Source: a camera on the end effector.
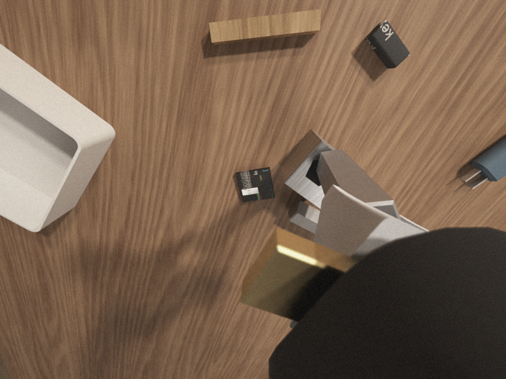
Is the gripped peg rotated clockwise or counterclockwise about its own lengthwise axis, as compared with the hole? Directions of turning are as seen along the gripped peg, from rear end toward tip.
counterclockwise
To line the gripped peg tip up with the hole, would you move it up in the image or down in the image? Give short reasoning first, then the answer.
Tip at [331, 163], hole at [321, 172]
Gap along the axis ≈ 4.1 mm
Pushed straight in, it lands at [330, 161]
Its miss has a component of 10.9 px up in the image
Scale that way ≈ 1.15 px/mm
Offset = 10.9 / 1.15 = 9.5 mm
Final answer: down
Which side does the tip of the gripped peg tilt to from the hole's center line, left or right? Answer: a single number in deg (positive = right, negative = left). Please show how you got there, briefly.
Tip at [331, 163]
50 mm back along its center line: [345, 185]
If it were straight, that would be at [355, 192]
The difference has a component of 10.6 px left
At about 1.72 px/mm, that's 10.6 / 1.72 = 6.2 mm
Its rear end leans asin(6.2 / 50) = 7° that way, so its tip points right
Final answer: 7
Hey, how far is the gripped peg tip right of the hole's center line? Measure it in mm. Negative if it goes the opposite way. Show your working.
Tip at [331, 163], hole at [321, 172]
Gap along the axis ≈ 4.1 mm
Pushed straight in, it lands at [330, 161]
Its miss has a component of 7.7 px right
Scale that way ≈ 1.23 px/mm
Offset = 7.7 / 1.23 = 6.3 mm
Final answer: 6.3
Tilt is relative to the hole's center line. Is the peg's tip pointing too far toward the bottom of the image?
Yes
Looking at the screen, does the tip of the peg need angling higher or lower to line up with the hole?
Higher
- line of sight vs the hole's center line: 26°
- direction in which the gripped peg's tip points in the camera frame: [0.17, -0.37, 0.91]
